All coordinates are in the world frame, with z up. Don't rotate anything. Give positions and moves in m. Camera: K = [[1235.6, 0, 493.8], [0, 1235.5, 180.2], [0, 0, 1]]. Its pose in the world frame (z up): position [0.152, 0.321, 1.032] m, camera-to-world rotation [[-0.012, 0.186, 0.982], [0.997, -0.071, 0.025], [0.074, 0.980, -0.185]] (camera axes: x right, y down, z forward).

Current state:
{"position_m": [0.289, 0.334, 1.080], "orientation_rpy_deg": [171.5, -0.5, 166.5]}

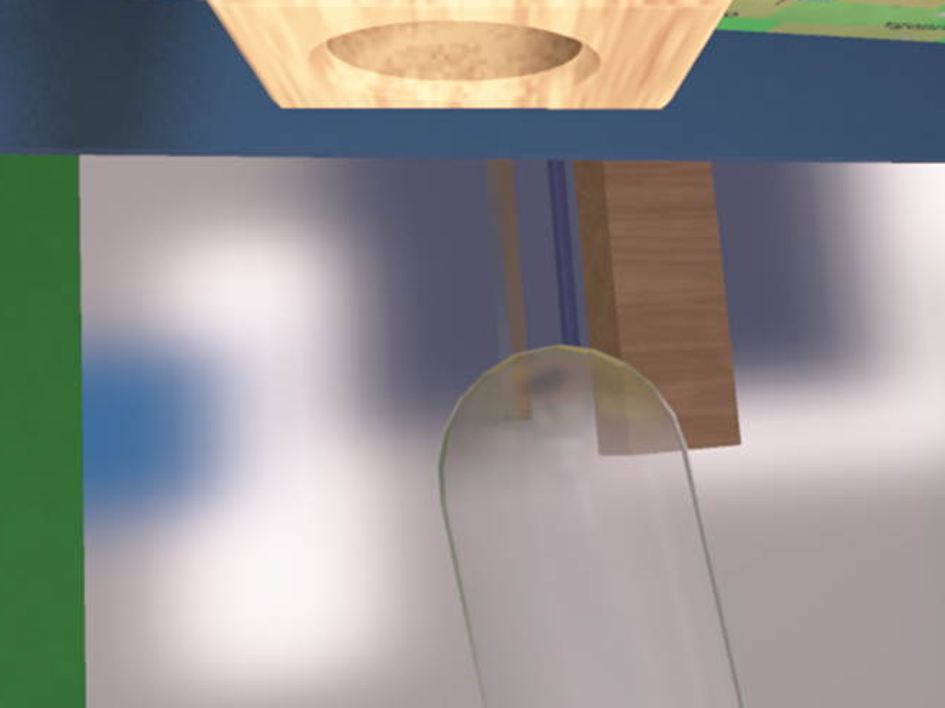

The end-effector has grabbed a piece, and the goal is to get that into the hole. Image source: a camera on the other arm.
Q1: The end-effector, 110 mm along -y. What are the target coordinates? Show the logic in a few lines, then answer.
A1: Now at [0.289, 0.334, 1.080]
Move by [0.000, -0.110, 0.000]
x: 0.289 + 0.000 = 0.289
y: 0.334 - 0.110 = 0.224
z: 1.080 + 0.000 = 1.080
Answer: [0.289, 0.224, 1.080]
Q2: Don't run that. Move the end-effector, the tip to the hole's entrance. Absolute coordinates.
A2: [0.286, 0.327, 1.049]
